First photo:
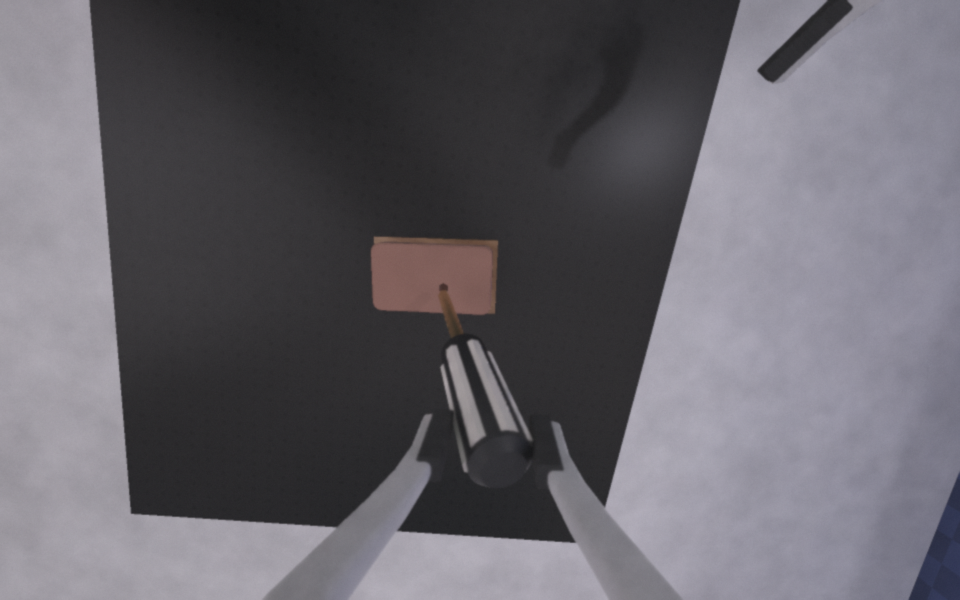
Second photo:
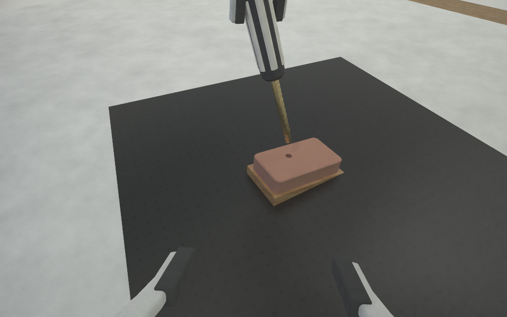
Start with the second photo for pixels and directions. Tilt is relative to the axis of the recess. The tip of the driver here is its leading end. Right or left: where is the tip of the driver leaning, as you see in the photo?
right

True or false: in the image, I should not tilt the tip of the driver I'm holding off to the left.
False

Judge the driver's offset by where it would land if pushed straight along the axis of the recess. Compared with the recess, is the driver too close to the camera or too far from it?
Too close

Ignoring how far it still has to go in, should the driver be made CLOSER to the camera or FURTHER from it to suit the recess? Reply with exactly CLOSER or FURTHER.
FURTHER

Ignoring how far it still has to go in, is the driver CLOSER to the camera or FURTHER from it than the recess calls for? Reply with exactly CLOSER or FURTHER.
CLOSER

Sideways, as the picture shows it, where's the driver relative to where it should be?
Too far left

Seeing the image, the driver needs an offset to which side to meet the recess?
The right

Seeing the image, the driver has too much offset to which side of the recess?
The left

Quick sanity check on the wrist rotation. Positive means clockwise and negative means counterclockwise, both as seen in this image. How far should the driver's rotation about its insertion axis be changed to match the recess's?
-24°

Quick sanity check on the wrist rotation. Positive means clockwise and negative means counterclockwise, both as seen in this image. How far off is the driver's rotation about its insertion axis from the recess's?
24°
